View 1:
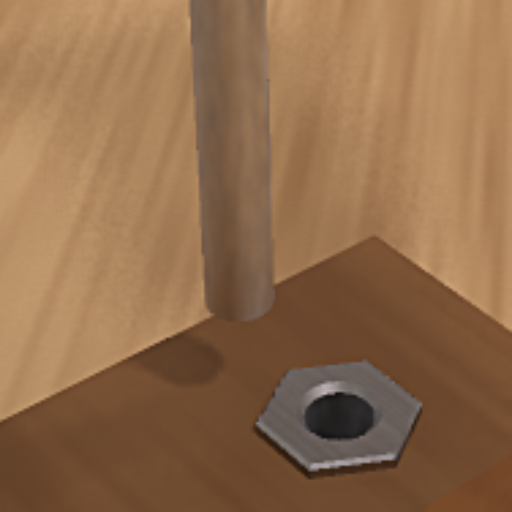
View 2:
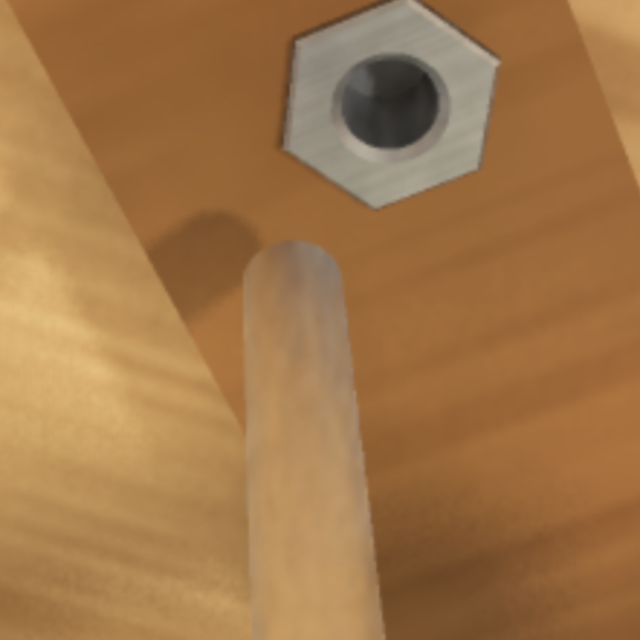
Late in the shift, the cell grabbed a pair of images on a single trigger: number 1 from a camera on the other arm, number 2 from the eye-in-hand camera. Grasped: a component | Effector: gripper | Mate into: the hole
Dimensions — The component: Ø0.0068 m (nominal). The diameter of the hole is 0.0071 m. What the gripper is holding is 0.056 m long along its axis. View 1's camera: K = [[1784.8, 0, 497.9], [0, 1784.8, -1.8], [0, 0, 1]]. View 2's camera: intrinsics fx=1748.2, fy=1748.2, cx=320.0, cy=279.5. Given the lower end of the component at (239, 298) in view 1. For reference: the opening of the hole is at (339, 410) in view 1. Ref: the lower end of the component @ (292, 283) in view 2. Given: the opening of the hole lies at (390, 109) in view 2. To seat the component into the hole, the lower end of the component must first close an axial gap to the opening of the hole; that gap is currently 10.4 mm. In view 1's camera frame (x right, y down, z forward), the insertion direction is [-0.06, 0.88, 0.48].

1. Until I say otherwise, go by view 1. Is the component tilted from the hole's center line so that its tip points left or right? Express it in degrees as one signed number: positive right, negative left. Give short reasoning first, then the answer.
Tip at (239, 298)
30 mm back along its center line: (229, 41)
If it were straight, that would be at (237, 35)
The difference has a component of 7.9 px left
At about 11.17 px/mm, that's 7.9 / 11.17 = 0.7 mm
Its rear end leans asin(0.7 / 30) = 1° that way, so its tip points right
=> +1
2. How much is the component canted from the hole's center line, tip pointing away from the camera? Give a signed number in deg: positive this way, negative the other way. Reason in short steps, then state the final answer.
If it were straight, the component would be seen about 52° from end-on
It's seen about 50° from end-on
Its rear end leans 52 - 50 = 2° closer to the camera, so its tip points farther from the camera
=> +2
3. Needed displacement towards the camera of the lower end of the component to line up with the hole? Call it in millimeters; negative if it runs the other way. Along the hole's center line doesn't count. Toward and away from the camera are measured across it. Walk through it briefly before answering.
View 1: tip at (239, 298), hole at (339, 410)
View 2: tip at (292, 283), hole at (390, 109)
Let g be the gap along the axis, d the offset away from view 1's camera, and s the offset to the right in view 1
s ≈ -10.0 mm
In view 1 it looks 10.7 mm out along the axis: 0.75 g + 0.66 d + 0.02 s = 10.7
In view 2 it looks -8.4 mm across the axis (right is positive): -0.91 d + 0.41 s = -8.4
Solving: g = 10.4 mm, d = 4.7 mm
=> +4.7
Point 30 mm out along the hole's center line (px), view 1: (346, 160)
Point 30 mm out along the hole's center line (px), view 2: (421, 322)
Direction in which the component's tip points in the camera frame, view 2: [-0.05, -0.51, 0.86]
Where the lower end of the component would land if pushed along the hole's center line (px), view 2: (291, 214)
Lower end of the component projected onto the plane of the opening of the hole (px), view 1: (240, 380)
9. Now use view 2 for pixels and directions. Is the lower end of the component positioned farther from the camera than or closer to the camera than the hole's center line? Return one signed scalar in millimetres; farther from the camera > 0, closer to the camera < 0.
+7.8
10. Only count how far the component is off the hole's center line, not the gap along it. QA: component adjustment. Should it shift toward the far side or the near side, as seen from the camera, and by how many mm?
Near side, 7.8 mm
